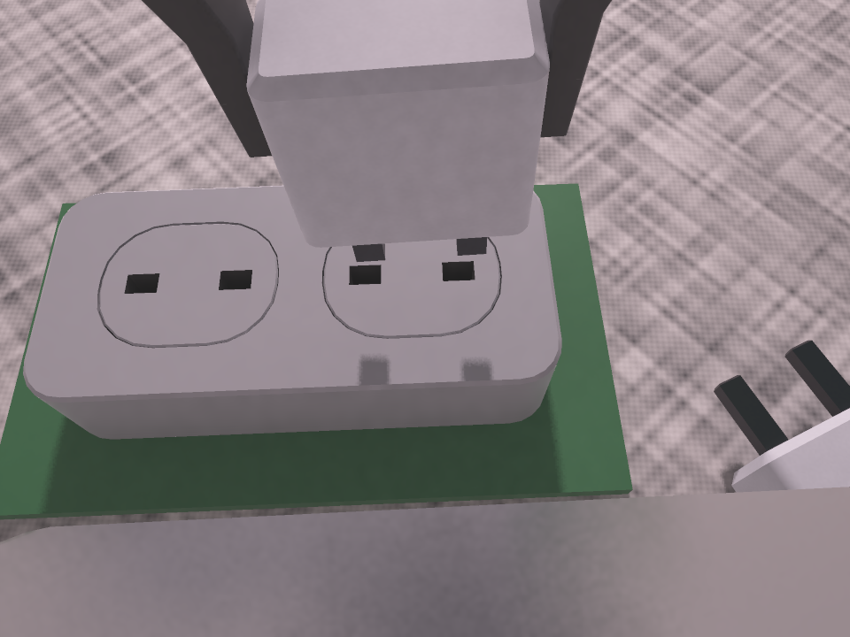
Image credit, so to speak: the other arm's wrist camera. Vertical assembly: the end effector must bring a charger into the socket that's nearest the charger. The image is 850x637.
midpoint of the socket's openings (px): [411, 272]
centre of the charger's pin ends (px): [421, 251]
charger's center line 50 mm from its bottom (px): [400, 74]
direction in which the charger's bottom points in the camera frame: [0.06, 0.46, 0.89]
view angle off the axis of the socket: 31°
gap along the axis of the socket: 11.6 mm
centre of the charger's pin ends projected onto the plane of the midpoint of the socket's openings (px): [422, 278]
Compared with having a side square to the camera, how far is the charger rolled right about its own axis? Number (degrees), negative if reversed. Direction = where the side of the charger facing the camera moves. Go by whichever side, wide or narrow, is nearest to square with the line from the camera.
-4
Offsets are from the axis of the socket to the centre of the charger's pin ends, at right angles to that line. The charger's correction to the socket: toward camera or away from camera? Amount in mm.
Away from camera, 1.7 mm.
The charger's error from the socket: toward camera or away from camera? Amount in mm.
Toward camera, 1.7 mm.
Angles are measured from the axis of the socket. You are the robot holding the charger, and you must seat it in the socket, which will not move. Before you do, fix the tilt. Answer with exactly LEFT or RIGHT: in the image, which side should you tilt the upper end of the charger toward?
RIGHT
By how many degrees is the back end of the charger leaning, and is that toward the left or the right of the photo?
3°, toward the left.
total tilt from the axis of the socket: 3°
